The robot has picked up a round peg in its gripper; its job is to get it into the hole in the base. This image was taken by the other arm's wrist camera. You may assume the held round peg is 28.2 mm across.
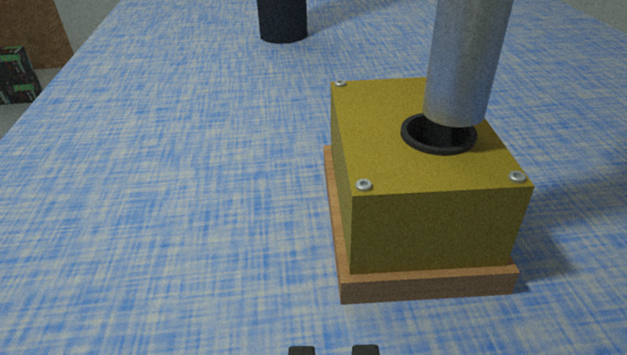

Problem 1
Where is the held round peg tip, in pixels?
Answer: (453, 111)

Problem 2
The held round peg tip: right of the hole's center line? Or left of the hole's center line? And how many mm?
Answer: Right, 5.0 mm

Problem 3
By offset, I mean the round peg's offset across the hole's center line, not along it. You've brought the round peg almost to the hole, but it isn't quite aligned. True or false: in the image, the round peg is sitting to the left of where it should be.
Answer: False

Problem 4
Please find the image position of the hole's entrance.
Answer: (438, 130)

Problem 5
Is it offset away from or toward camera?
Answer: Toward

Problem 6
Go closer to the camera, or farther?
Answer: Farther.

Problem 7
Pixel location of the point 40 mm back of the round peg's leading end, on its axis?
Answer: (470, 24)

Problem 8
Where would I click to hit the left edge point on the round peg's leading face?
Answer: (422, 107)

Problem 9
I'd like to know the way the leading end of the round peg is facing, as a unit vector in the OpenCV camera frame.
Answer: [0.03, 0.79, 0.61]

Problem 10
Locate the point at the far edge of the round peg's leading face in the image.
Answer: (455, 97)

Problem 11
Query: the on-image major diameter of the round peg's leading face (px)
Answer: 63 px

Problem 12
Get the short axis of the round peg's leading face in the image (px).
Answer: 29 px

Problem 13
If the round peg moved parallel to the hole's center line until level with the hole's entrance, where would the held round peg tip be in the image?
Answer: (448, 135)

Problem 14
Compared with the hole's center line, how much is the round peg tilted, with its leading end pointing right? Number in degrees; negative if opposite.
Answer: -0.3

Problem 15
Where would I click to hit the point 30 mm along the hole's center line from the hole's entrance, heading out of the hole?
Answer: (448, 72)

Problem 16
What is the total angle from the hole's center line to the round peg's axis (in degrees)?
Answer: 0.5°
